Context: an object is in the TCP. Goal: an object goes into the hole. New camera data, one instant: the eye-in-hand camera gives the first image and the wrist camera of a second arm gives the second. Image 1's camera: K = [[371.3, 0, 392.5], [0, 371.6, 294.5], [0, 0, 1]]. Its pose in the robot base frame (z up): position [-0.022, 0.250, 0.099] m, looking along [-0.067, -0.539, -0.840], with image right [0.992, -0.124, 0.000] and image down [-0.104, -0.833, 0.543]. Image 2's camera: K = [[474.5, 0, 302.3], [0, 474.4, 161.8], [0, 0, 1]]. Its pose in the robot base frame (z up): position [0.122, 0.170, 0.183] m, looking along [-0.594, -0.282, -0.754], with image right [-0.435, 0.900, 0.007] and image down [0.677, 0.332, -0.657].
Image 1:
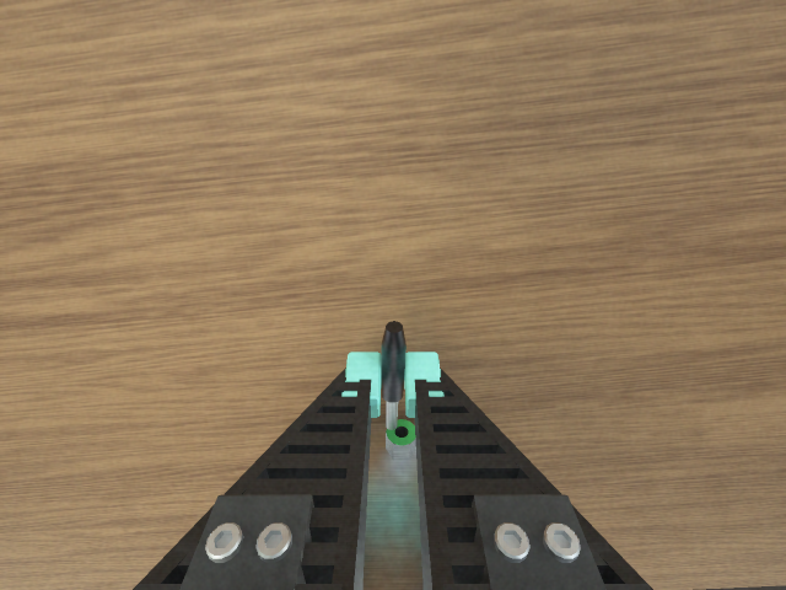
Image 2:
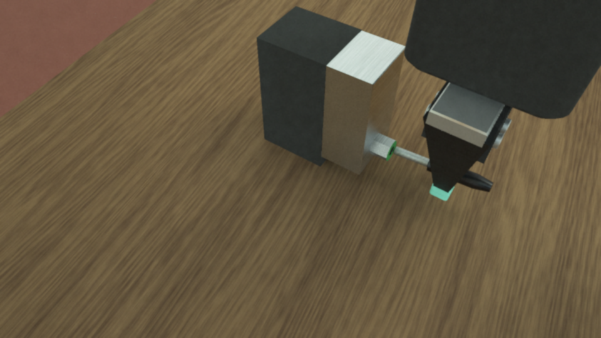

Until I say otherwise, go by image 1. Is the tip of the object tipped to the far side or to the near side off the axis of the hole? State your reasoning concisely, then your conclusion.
If it were straight, the object would be seen about 38° from end-on
It's seen about 33° from end-on
Its tail end leans 38 - 33 = 5° to the near side, so its tip points to the far side
Answer: far side

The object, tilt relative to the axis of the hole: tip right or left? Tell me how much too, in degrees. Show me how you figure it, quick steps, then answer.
Tip at (391, 425)
30 mm back along its center line: (393, 367)
If it were straight, that would be at (391, 361)
The difference has a component of 1.7 px right
At about 3.35 px/mm, that's 1.7 / 3.35 = 0.5 mm
Its tail end leans asin(0.5 / 30) = 1° that way, so its tip points left
Answer: left, 1°

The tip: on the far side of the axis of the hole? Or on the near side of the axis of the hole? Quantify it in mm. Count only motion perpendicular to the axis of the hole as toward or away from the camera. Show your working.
Image 1: tip at (391, 425), hole at (401, 431)
Image 2: tip at (394, 149), hole at (391, 150)
Let g be the gap along the axis, d the offset away from image 1's camera, and s the offset to the right in image 1
s ≈ -3.5 mm
In image 1 it looks 1.9 mm out along the axis: 0.6 g + 0.8 d + 0.02 s = 1.9
In image 2 it looks 1.1 mm out along the axis: 0.98 g + 0.15 d - 0.14 s = 1.1
Solving: g = 0.3 mm, d = 2.3 mm
Answer: far side, 2.3 mm

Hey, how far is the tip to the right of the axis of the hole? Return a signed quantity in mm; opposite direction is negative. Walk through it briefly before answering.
Tip at (391, 425), hole at (401, 431)
Gap along the axis ≈ 0.3 mm
Pushed straight in, it lands at (391, 426)
Its miss has a component of 10.3 px left
Scale that way ≈ 2.92 px/mm
Offset = 10.3 / 2.92 = 3.5 mm
Answer: -3.5
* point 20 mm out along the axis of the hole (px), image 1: (402, 390)
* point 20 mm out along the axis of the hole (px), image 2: (431, 168)
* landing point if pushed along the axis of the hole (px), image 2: (393, 149)

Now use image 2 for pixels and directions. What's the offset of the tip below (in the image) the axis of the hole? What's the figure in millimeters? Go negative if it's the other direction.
-1.0
